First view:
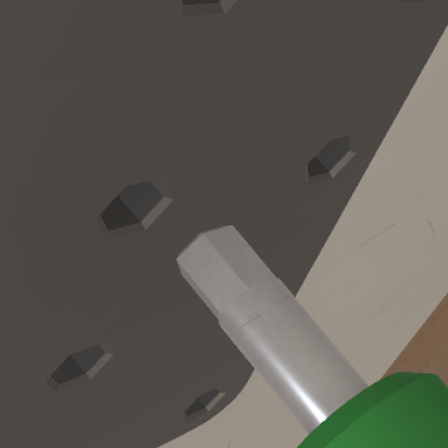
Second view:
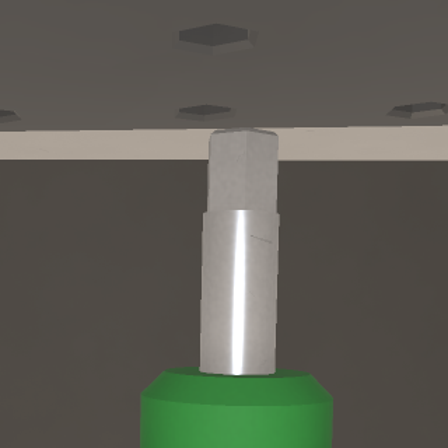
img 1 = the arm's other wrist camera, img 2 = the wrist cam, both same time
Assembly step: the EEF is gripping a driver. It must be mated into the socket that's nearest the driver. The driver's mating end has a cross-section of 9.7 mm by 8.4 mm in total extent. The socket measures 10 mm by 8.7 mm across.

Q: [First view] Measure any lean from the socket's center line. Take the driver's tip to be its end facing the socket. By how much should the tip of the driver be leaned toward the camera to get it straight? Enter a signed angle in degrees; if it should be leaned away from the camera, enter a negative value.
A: -2°
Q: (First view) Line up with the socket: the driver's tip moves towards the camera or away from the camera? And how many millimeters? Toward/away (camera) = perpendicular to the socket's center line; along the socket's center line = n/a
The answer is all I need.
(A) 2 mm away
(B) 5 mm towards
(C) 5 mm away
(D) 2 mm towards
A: A
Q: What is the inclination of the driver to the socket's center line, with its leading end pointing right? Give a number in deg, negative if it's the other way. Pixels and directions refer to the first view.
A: 1
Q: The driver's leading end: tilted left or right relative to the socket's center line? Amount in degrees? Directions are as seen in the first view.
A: right, 1°
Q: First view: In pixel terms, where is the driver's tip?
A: (204, 246)
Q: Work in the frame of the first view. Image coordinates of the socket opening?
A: (136, 208)
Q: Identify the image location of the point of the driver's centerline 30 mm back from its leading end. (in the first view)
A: (346, 419)
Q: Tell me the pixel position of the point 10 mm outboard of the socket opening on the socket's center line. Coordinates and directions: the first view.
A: (181, 261)
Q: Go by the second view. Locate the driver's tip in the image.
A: (243, 134)
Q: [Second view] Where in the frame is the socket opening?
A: (214, 40)
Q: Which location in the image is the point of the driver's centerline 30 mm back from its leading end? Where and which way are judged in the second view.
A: (237, 370)
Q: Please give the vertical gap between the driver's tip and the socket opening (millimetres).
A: 11 mm
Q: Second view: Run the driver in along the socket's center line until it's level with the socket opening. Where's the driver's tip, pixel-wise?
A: (241, 44)
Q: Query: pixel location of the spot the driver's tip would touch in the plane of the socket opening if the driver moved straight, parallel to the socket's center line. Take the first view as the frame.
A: (153, 188)
